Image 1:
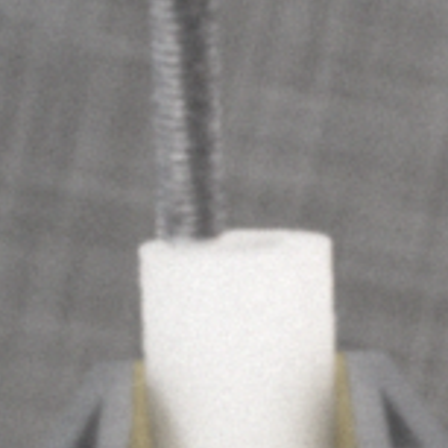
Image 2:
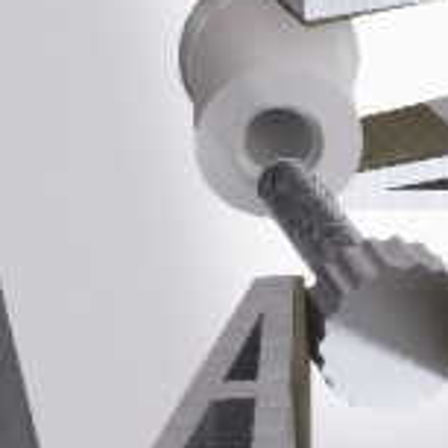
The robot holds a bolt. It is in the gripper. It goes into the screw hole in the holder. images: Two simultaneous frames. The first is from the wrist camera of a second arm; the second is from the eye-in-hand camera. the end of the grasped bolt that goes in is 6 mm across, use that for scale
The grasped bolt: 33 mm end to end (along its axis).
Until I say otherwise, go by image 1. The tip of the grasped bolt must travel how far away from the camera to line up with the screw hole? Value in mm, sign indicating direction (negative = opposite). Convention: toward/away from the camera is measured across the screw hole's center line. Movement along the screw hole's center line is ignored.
0.2
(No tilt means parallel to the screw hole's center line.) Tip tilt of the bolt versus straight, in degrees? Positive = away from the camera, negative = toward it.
+14°
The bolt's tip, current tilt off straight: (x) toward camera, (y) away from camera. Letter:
y
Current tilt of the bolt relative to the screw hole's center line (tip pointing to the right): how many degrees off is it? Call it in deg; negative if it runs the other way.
-1
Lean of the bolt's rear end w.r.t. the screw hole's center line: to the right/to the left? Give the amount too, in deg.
right, 1 deg
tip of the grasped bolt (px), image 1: (190, 237)
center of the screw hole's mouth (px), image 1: (235, 244)
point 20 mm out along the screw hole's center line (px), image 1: (225, 17)
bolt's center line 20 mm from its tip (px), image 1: (183, 18)
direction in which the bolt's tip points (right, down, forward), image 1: [0.01, 0.94, 0.35]
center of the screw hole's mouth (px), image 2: (279, 144)
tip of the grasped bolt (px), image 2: (284, 182)
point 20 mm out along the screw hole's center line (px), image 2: (289, 240)
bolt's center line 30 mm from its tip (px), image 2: (385, 321)
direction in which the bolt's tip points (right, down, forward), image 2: [-0.36, -0.36, 0.86]
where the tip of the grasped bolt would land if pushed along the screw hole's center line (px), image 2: (284, 179)
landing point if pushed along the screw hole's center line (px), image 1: (191, 246)
